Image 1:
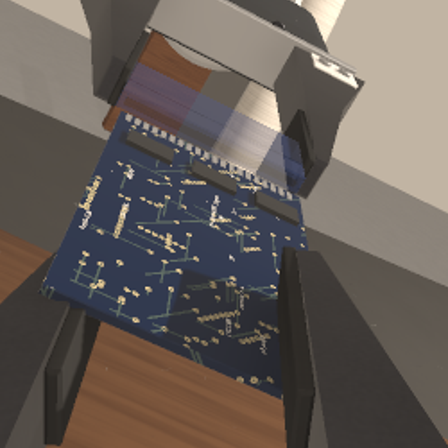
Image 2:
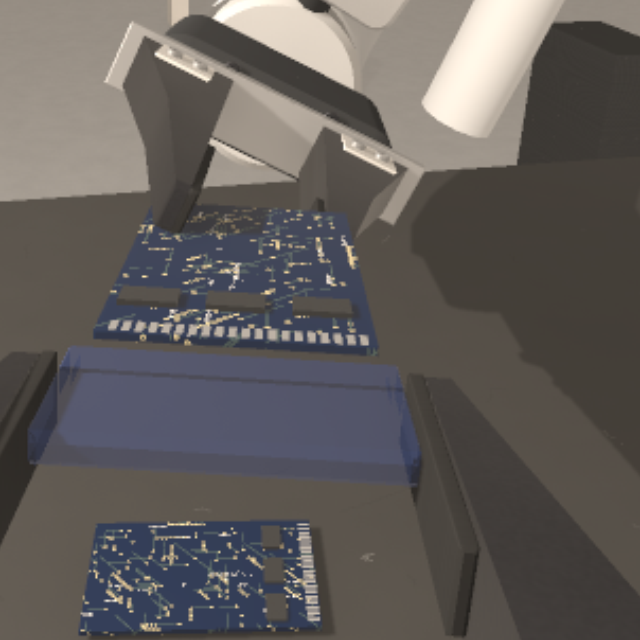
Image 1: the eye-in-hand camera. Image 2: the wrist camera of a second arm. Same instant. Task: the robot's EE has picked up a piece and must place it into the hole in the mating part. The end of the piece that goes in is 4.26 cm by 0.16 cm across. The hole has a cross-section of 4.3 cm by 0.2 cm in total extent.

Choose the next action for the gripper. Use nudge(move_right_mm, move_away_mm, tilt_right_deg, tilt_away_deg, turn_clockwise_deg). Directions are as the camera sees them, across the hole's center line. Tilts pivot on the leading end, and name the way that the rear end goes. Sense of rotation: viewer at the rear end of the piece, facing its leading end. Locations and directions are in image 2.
nudge(0.0, 0.0, 0, 0, 0)
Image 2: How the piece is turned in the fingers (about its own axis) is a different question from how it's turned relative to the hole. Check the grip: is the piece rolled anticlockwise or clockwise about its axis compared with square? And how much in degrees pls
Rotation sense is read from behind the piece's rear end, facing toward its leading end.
clockwise, 23°
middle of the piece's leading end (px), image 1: (210, 157)
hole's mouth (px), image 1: (212, 142)
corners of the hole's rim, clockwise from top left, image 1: (126, 96), (297, 180), (293, 187), (123, 103)
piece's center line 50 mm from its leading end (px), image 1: (199, 279)
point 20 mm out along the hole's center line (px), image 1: (208, 178)
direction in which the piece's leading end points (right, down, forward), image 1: [0.01, -0.36, 0.93]
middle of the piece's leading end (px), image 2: (236, 343)
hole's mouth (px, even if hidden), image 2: (233, 369)
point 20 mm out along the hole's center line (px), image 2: (239, 313)
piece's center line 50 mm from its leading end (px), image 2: (246, 237)
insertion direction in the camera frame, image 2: [0.00, 0.30, -0.95]
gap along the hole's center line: 9 mm
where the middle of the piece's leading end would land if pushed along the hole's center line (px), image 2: (233, 369)
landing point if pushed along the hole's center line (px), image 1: (212, 142)
